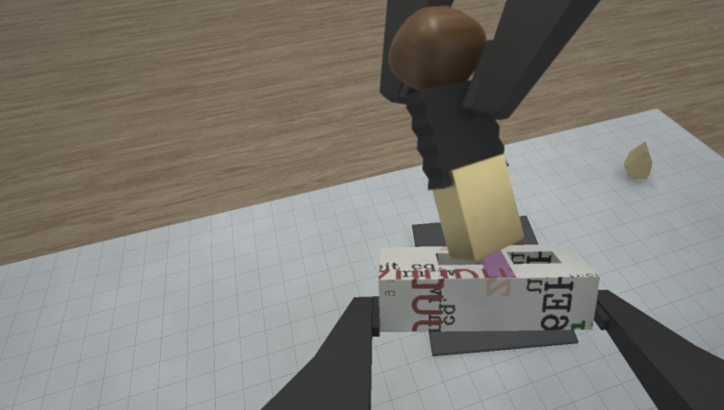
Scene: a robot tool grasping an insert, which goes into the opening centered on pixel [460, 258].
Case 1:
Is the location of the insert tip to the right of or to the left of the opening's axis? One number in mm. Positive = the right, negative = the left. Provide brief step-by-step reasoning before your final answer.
Tip at [487, 248], opening at [460, 258]
Gap along the axis ≈ 24.4 mm
Pushed straight in, it lands at [482, 341]
Its miss has a component of 25.0 px to the right
Scale that way ≈ 3.55 px/mm
Offset = 25.0 / 3.55 = 7.0 mm
Answer: 7.0
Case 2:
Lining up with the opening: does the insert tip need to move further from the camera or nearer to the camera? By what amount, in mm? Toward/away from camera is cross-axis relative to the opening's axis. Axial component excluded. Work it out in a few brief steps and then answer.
Tip at [487, 248], opening at [460, 258]
Gap along the axis ≈ 24.4 mm
Pushed straight in, it lands at [482, 341]
Its miss has a component of 78.5 px nearer to the camera
Scale that way ≈ 1.85 px/mm
Offset = 78.5 / 1.85 = 42.4 mm
Answer: Further, 42.4 mm
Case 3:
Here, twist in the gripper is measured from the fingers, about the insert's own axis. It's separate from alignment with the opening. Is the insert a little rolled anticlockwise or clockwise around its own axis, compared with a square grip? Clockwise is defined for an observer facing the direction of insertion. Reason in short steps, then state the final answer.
Across its tip, its midline runs from [463, 260] to [509, 238]
Square in the fingers, that would run from [468, 260] to [504, 238]
So it's rolled about 11° clockwise
Answer: Clockwise
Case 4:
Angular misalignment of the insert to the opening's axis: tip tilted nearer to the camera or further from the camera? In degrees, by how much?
Nearer, 9°
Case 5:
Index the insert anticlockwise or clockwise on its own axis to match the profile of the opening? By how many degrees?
Clockwise, 34°
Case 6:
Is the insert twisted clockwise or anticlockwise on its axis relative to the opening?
Anticlockwise
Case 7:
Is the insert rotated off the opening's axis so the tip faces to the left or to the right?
Right
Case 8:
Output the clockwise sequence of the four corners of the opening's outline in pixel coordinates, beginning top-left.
[435, 253], [480, 252], [486, 264], [438, 265]
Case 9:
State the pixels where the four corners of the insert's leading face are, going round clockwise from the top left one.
[452, 258], [496, 237], [522, 239], [476, 261]
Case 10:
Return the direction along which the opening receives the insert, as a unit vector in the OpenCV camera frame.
[0.03, 0.95, 0.30]
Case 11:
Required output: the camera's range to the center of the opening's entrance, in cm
14.3 cm
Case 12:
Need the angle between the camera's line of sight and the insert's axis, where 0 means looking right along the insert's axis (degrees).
74°
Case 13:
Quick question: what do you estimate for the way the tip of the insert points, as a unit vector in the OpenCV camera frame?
[0.26, 0.96, 0.08]
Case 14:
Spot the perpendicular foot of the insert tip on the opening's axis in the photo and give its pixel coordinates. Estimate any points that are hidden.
[462, 190]
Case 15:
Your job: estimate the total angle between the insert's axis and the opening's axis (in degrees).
18°
